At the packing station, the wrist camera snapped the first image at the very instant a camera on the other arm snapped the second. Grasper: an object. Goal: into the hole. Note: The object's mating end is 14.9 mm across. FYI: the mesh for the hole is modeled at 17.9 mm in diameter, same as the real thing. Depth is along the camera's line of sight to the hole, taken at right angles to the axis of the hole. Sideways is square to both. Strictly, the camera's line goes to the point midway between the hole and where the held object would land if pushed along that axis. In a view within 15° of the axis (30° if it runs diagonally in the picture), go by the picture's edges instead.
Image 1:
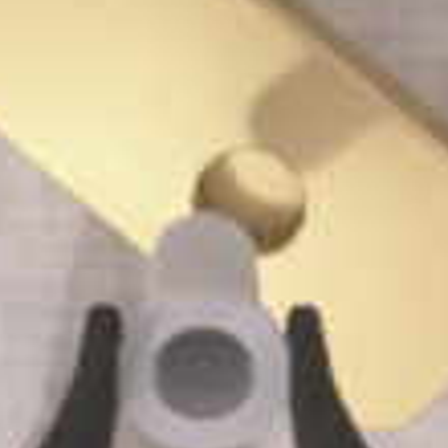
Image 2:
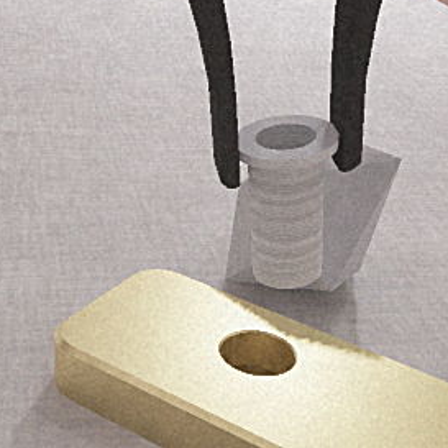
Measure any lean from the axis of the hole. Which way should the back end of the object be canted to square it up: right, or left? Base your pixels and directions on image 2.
It should be canted right.

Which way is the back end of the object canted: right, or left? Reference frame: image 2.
It's canted left.

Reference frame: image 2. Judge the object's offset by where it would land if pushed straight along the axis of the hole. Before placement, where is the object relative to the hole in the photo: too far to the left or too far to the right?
It's too far to the right.

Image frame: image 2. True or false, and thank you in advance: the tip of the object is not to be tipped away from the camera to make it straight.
True

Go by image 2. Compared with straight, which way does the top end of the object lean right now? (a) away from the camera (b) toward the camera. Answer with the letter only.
b
